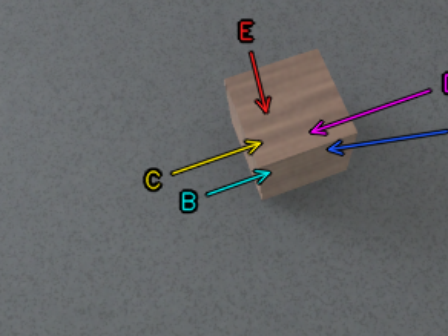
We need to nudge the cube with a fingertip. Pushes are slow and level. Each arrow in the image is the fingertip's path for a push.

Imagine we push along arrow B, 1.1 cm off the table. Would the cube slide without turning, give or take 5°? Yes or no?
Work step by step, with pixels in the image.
The push goes from [207, 194] to [268, 172].
In the image, it goes mostly right.
The center of mass is at [288, 127]. Projected to the push's height, it's at [288, 135].
The push's line passes below the center of mass.
Pushing right, below the center of mass, turns it counterclockwise.
Answer: No
